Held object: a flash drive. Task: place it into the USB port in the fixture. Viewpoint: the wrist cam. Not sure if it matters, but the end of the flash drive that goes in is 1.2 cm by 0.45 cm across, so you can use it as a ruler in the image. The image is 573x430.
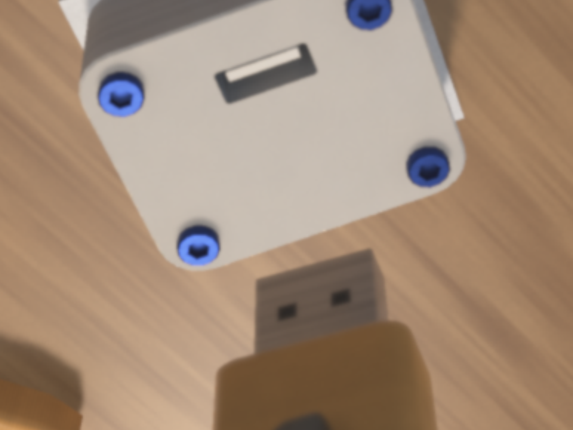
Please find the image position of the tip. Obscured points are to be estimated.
x=320, y=277

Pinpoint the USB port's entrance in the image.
x=265, y=73

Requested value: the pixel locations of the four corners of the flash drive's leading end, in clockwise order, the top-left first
x=254, y=277, x=371, y=245, x=385, y=277, x=270, y=308

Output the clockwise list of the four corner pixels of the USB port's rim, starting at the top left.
x=212, y=74, x=305, y=41, x=319, y=73, x=226, y=105

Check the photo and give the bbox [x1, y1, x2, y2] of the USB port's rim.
[212, 41, 319, 105]

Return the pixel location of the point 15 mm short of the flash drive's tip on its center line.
x=324, y=400

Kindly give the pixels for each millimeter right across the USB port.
7.9

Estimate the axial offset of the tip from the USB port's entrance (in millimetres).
40 mm

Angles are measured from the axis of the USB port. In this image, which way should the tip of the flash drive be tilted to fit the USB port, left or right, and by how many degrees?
Left, 5 degrees

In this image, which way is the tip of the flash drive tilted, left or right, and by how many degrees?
Right, 5 degrees

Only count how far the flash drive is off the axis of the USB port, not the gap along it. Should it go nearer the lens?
No

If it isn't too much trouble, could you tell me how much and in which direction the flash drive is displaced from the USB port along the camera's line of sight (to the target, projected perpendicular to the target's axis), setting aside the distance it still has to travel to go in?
1 mm toward the camera

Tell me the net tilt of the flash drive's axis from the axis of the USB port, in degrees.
5°
